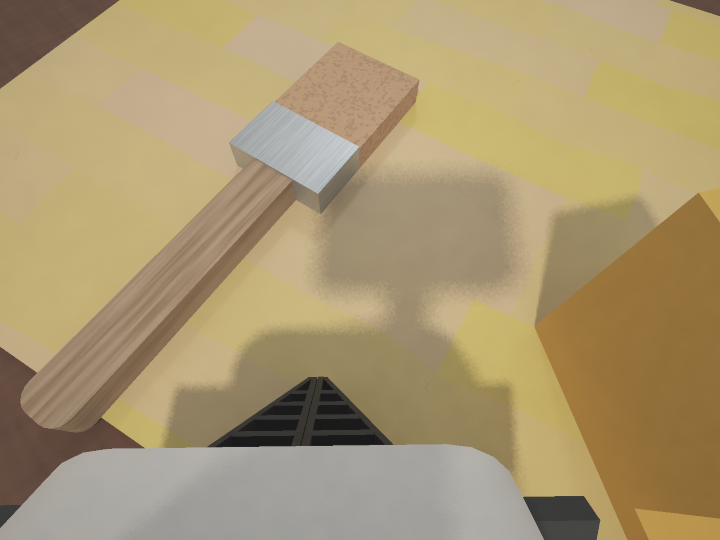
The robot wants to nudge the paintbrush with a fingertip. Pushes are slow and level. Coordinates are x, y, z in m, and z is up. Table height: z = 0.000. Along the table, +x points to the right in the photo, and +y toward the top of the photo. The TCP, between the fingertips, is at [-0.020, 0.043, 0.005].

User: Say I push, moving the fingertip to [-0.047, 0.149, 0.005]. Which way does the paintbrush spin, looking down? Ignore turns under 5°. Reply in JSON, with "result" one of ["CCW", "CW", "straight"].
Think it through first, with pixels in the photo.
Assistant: The push goes from [318, 384] to [264, 120].
In the photo, it goes mostly up.
The center of mass is at [273, 180].
The push's line passes through the center of mass.
Pushing up, through the center of mass, slides it with almost no turn.
Answer: {"result": "straight"}

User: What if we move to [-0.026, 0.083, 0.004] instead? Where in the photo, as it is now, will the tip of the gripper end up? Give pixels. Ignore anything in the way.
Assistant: [306, 267]
